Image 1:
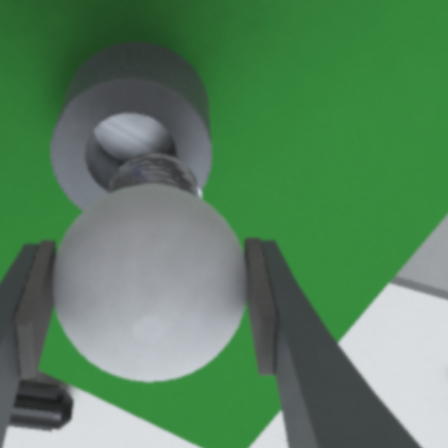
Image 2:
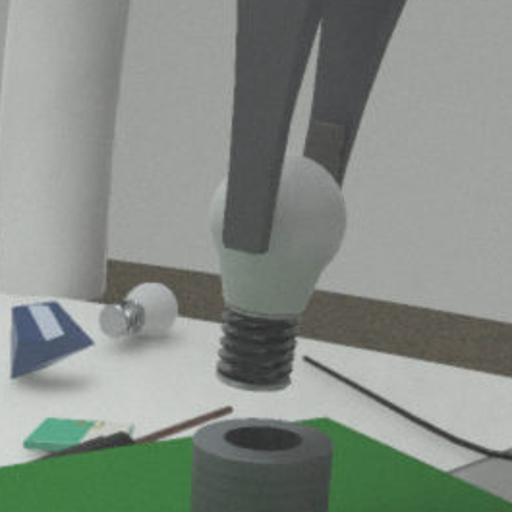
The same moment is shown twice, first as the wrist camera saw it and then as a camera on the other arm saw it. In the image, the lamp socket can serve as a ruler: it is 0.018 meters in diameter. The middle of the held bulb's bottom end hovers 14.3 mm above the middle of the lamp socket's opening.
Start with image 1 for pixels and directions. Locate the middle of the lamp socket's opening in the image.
(131,156)

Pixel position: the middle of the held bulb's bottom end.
(154,194)

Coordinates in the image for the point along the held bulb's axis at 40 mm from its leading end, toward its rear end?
(149,297)

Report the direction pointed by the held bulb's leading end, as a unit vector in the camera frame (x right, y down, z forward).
[-0.01, -0.36, 0.93]

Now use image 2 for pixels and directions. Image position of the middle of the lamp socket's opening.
(263,438)

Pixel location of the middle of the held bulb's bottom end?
(252,379)

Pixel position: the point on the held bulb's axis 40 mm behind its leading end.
(282,196)

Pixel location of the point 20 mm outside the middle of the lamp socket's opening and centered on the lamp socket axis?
(269,350)

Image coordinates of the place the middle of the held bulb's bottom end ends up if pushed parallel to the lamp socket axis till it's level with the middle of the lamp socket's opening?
(248,443)

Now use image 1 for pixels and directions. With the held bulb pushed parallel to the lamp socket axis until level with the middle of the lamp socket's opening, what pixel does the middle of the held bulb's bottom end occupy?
(157,162)

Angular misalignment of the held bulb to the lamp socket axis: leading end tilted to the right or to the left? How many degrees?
Left, 0.4°

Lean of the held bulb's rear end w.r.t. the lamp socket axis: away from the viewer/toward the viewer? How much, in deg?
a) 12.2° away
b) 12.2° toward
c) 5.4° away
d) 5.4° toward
d

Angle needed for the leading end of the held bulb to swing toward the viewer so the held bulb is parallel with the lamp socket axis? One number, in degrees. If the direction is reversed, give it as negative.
5.4

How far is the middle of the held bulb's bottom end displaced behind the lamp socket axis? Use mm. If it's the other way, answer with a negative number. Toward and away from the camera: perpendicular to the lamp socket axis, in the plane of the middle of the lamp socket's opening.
0.6
